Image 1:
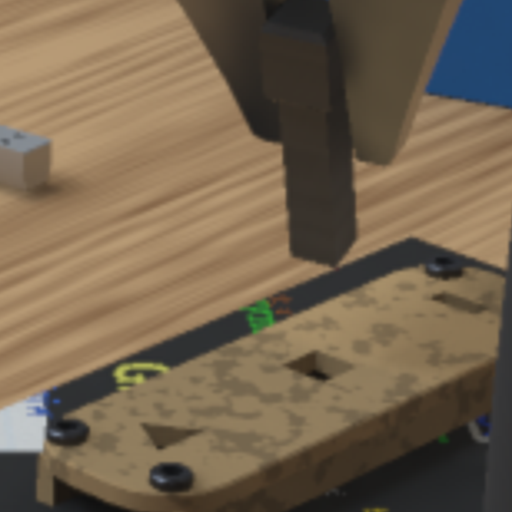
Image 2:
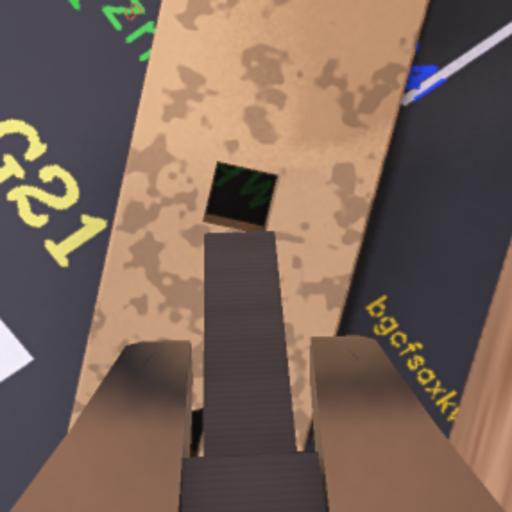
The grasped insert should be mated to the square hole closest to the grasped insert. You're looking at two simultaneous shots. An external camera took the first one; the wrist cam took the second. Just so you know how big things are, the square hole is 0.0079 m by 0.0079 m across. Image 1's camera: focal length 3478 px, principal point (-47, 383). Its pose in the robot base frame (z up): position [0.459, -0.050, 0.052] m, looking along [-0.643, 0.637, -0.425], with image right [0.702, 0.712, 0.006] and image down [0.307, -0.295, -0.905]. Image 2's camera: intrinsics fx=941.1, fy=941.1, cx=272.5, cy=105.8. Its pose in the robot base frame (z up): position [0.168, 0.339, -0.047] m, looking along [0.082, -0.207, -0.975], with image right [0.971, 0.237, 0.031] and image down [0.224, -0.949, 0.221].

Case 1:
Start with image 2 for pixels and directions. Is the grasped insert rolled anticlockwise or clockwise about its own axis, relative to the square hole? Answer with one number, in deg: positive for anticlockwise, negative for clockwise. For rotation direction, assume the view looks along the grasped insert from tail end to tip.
14
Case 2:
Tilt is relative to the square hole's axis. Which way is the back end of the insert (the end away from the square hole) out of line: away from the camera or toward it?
Away from the camera
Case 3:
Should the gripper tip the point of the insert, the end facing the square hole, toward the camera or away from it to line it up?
Away from it
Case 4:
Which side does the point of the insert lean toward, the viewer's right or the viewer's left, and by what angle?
The viewer's left, 2°
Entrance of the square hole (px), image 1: (319, 366)
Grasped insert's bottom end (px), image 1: (324, 248)
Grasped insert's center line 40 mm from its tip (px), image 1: (308, 15)
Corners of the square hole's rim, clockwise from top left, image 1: (280, 365), (316, 349), (358, 366), (323, 382)
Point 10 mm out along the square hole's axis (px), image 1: (323, 302)
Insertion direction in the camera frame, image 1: [-0.01, 0.90, 0.43]
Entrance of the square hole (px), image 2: (241, 198)
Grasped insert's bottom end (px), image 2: (239, 258)
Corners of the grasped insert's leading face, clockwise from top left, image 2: (204, 232), (274, 229), (274, 284), (206, 287)
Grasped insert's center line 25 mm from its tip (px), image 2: (249, 460)
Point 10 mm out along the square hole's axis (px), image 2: (241, 227)
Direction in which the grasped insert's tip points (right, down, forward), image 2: [-0.06, -0.50, 0.87]
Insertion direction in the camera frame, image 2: [-0.03, -0.22, 0.97]
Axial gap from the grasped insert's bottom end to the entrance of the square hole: 18.4 mm
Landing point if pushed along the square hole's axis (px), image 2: (240, 201)
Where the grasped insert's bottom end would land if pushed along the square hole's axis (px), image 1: (317, 366)
